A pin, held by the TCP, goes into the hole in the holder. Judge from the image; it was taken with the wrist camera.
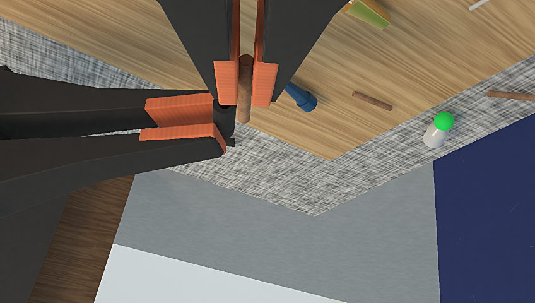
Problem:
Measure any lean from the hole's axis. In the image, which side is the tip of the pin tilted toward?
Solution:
Right

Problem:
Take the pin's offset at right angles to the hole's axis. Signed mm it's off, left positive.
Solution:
-8.8 mm

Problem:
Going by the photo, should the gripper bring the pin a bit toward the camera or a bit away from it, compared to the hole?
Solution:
A bit away from the camera, 12.7 mm.
